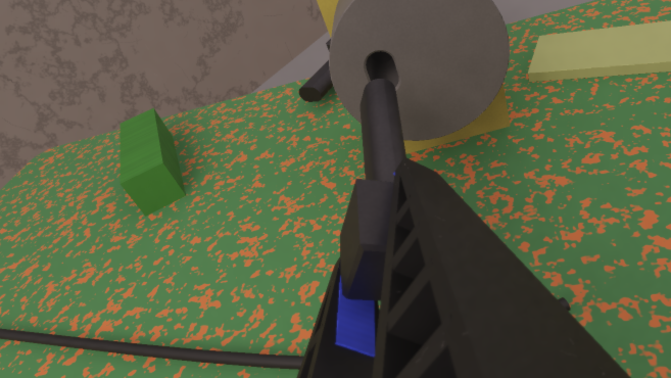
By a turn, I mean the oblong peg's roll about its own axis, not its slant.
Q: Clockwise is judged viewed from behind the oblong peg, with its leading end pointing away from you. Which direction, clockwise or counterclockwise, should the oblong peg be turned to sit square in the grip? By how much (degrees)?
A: Clockwise, 17 degrees
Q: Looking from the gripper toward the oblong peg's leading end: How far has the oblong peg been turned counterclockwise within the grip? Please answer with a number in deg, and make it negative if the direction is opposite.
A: 17
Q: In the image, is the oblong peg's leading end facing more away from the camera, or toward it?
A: Away
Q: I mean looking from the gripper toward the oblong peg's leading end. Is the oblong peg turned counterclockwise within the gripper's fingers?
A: Yes
